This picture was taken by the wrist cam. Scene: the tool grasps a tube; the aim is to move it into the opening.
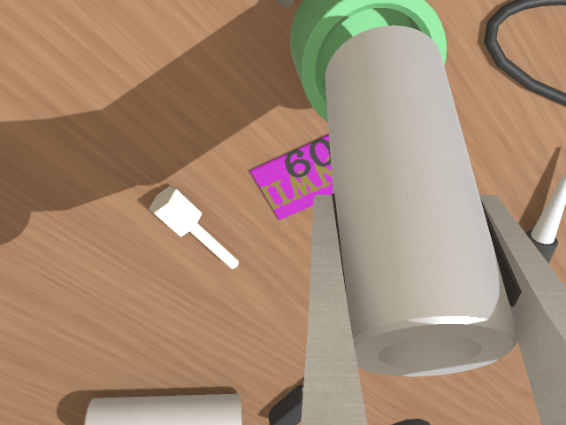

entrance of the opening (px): (374, 66)
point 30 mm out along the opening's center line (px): (400, 101)
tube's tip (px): (382, 75)
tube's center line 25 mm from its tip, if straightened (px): (407, 108)
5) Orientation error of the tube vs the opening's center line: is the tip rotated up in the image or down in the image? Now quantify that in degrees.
19° up
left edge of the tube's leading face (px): (325, 73)
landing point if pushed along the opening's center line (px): (372, 61)
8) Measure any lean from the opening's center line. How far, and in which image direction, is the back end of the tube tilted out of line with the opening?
6° to the left
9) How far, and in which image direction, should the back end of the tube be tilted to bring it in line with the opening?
6° to the right
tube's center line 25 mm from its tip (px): (392, 132)
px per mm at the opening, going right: 2.8
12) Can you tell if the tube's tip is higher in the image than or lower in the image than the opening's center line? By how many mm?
1.9 mm higher
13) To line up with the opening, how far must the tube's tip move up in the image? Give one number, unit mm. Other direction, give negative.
-1.9
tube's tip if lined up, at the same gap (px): (385, 81)
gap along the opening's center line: 13.5 mm
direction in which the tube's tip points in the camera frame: [0.00, -0.83, 0.56]
